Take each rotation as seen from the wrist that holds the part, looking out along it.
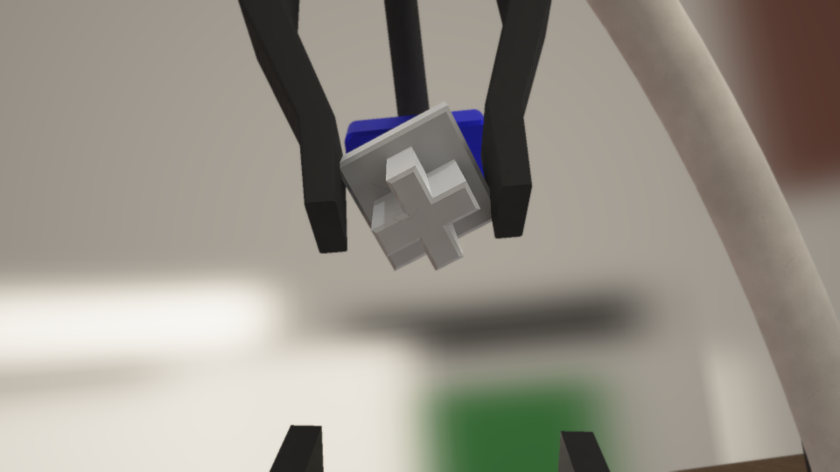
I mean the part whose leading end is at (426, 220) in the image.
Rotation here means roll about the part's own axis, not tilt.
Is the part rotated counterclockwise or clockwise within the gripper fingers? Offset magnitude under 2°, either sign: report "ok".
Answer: Clockwise

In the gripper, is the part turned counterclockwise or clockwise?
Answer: Clockwise
